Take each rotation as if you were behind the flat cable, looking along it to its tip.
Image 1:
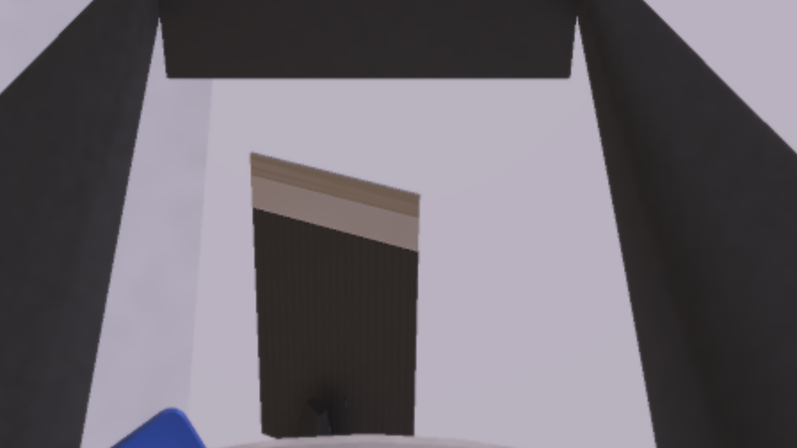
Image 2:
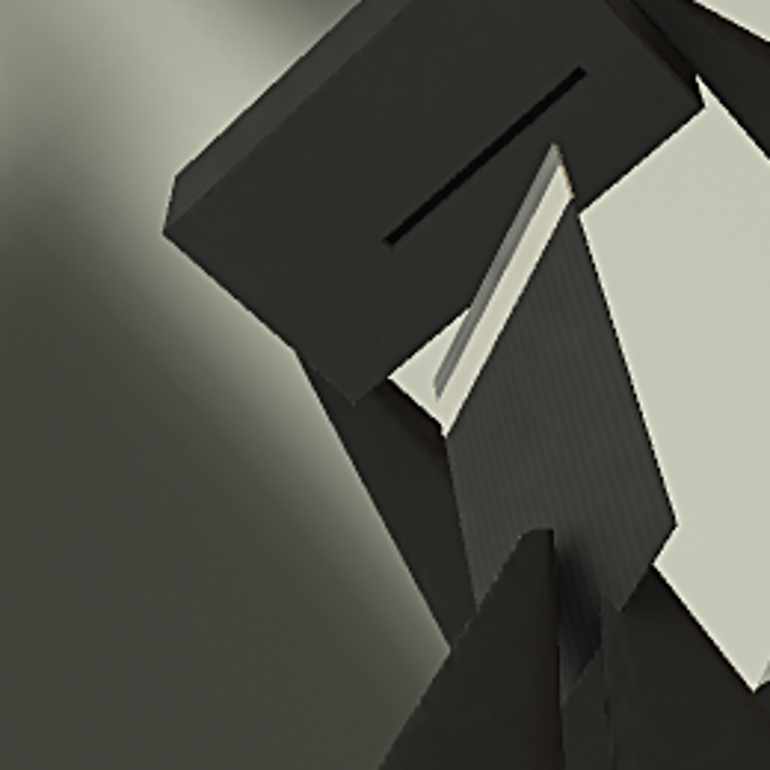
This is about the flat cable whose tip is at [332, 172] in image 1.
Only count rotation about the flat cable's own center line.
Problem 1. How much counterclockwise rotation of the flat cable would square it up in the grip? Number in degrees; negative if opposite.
+29
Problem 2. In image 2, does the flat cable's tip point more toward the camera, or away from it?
Away
